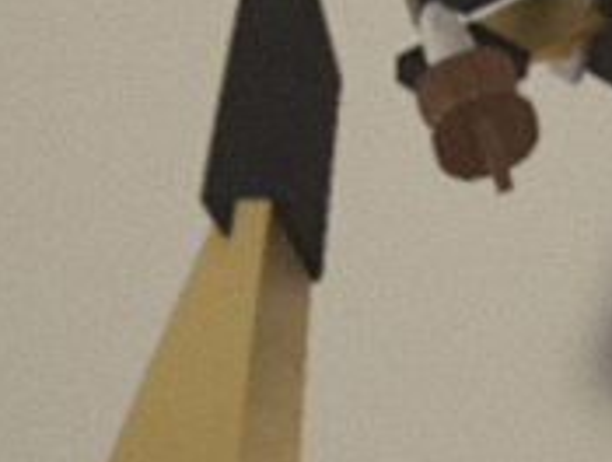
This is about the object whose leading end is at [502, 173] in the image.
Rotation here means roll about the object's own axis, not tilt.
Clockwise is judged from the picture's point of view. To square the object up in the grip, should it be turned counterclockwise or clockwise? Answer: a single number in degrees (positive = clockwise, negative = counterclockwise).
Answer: 19
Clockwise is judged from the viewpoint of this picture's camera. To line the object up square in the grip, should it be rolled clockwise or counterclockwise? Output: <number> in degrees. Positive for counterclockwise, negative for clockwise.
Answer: -19
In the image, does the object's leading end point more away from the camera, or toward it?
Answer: toward
